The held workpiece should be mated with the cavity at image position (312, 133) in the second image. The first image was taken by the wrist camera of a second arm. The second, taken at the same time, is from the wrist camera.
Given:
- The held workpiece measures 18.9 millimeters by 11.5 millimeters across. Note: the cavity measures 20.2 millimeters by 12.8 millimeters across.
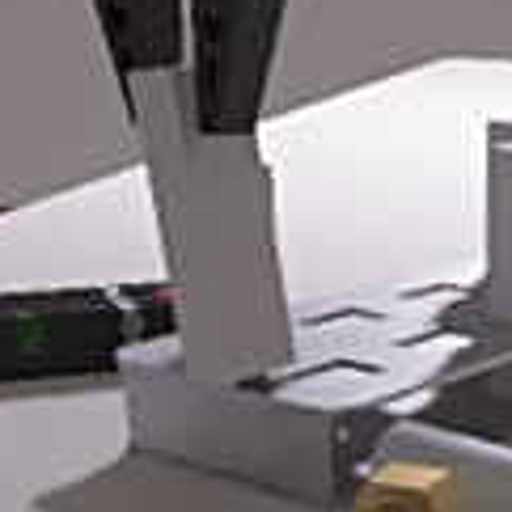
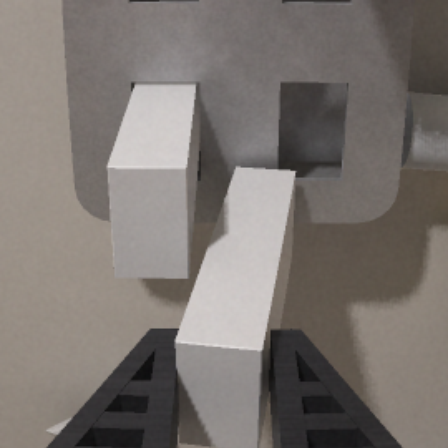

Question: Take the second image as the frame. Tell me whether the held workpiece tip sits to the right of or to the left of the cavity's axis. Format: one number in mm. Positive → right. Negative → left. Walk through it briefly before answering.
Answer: Tip at [264, 212], cavity at [312, 133]
Gap along the axis ≈ 2.0 mm
Pushed straight in, it lands at [264, 207]
Its miss has a component of 59.6 px left
Scale that way ≈ 5.15 px/mm
Offset = 59.6 / 5.15 = 11.6 mm
Answer: -11.6
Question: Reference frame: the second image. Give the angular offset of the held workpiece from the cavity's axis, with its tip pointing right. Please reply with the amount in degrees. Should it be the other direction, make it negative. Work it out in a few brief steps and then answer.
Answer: Tip at [264, 212]
50 mm back along its center line: [225, 373]
If it were straight, that would be at [279, 374]
The difference has a component of 52.9 px left
At about 7.05 px/mm, that's 52.9 / 7.05 = 7.5 mm
Its back end leans asin(7.5 / 50) = 9° that way, so its tip points right
Answer: 9
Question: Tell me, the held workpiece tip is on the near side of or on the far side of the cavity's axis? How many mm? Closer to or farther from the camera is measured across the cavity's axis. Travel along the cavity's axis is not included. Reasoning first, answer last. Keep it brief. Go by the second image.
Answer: The second image: tip at [264, 212], cavity at [312, 133]
The first image: tip at [243, 373], cavity at [332, 373]
Let g be the gap along the axis, d the offset away from the second image's camera, and s the offset to the right in the second image
s ≈ -11.6 mm
In the second image it looks 12.6 mm out along the axis: 0.38 g + 0.92 d + 0.09 s = 12.6
In the first image it looks 0.3 mm out along the axis: 0.96 g - 0.23 d - 0.14 s = 0.3
Solving: g = 2.0 mm, d = 14.0 mm
Answer: 14.0 mm to the far side
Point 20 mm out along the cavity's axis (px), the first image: [327, 273]
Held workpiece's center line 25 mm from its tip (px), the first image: [219, 241]
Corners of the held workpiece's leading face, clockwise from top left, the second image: [236, 166], [295, 170], [291, 255], [235, 251]
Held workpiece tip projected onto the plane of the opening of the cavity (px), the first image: [244, 383]
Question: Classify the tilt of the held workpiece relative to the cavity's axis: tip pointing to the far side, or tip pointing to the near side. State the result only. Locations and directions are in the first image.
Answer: Near side
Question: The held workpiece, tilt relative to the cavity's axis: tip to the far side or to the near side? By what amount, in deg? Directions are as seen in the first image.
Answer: 6° to the near side
